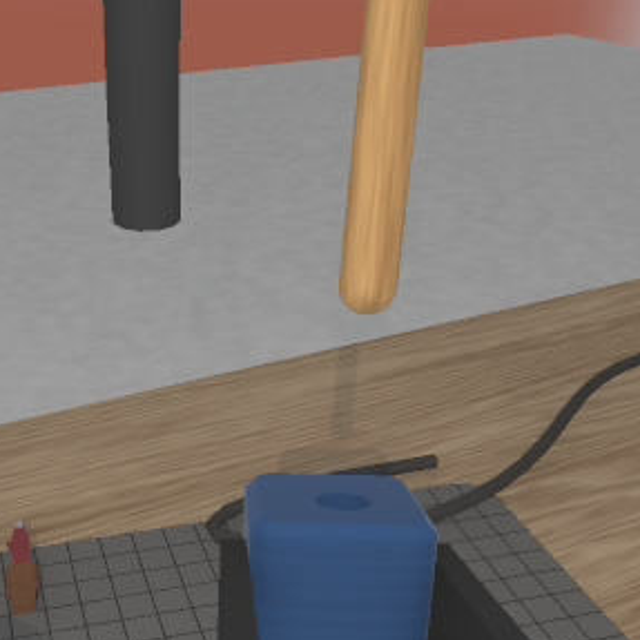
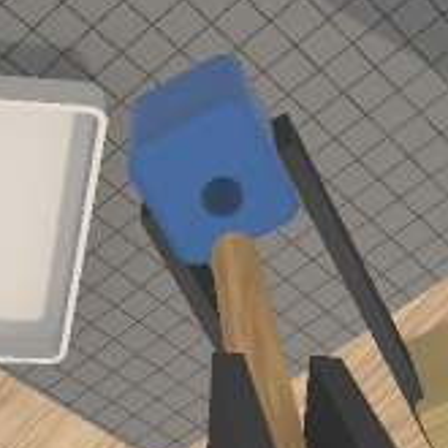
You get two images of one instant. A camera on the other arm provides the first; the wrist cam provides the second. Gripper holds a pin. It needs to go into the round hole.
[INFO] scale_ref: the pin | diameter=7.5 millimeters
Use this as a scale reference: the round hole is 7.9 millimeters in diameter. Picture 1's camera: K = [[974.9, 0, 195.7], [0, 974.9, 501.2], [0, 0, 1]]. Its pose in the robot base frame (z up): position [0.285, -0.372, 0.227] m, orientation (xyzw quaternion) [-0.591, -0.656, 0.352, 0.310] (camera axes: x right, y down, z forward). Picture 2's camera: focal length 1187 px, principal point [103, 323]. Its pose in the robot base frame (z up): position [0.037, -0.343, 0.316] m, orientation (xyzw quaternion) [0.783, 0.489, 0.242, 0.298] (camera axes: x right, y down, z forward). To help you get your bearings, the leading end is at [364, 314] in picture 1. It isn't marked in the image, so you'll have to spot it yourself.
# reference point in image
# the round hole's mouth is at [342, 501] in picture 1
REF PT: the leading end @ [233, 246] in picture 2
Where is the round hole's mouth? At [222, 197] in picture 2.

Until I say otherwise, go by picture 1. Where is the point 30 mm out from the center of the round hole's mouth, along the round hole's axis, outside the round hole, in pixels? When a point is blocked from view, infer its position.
[359, 275]
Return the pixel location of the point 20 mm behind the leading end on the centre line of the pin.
[381, 151]
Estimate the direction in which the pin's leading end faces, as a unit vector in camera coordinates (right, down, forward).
[-0.06, 0.97, 0.25]
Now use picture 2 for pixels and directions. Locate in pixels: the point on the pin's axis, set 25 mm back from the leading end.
[246, 315]
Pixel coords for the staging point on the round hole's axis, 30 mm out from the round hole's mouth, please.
[233, 275]
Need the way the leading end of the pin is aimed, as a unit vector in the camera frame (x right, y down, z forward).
[0.02, -0.44, 0.90]
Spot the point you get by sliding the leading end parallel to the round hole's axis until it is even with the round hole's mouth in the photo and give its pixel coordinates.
[224, 184]
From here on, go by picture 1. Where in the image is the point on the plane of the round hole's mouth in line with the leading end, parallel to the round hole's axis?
[351, 497]
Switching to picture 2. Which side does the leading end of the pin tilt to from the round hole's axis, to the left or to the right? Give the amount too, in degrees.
1 degree left
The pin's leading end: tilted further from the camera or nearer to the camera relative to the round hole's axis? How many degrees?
4 degrees further
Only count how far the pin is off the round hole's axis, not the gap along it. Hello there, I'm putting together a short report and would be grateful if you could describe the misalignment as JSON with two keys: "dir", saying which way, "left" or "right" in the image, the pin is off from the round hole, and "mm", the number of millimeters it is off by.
{"dir": "right", "mm": 0.7}
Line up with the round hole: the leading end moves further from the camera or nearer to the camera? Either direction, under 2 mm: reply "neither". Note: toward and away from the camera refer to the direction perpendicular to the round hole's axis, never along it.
Further
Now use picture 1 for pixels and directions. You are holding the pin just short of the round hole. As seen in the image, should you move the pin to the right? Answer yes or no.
No
